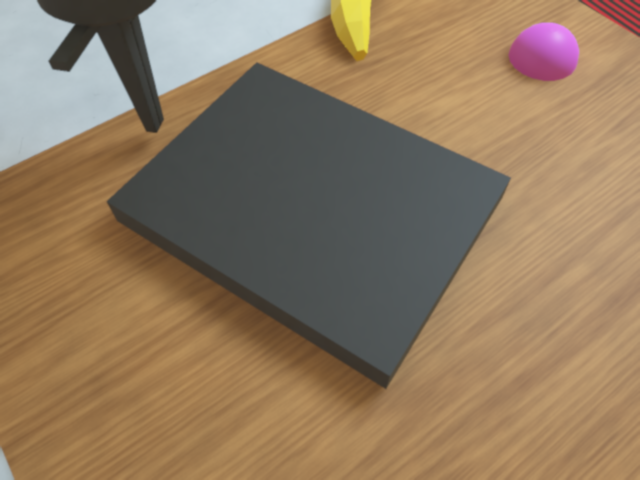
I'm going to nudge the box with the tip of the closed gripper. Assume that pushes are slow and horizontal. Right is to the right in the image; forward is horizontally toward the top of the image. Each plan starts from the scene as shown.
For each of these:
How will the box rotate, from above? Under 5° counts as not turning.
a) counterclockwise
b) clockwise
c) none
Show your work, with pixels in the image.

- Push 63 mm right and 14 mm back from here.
Center of mass: [311, 199]
Path: [155, 126] to [247, 141]
Looking along the push, its line passes 38 mm left of the center of mass.
Pushing on the left turns it clockwise.
Answer: b

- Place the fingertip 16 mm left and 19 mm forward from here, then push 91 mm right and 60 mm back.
Center of mass: [311, 199]
Path: [136, 106] to [263, 173]
The line of the push goes through the center of mass.
That leaves almost no lever to turn it.
Answer: c

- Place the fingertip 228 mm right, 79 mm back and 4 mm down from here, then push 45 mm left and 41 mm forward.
Center of mass: [311, 199]
Path: [517, 224] to [434, 171]
Looking along the push, its line passes 71 mm right of the center of mass.
Pushing on the right turns it counterclockwise.
Answer: a

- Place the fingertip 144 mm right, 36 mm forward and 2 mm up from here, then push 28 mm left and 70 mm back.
Center of mass: [311, 199]
Path: [368, 84] to [329, 160]
The line of the push goes through the center of mass.
That leaves almost no lever to turn it.
Answer: c

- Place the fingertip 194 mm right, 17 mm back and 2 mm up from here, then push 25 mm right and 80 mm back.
Center of mass: [311, 199]
Path: [448, 140] to [510, 243]
Looking along the push, its line passes 98 mm left of the center of mass.
Pushing on the left turns it clockwise.
Answer: b
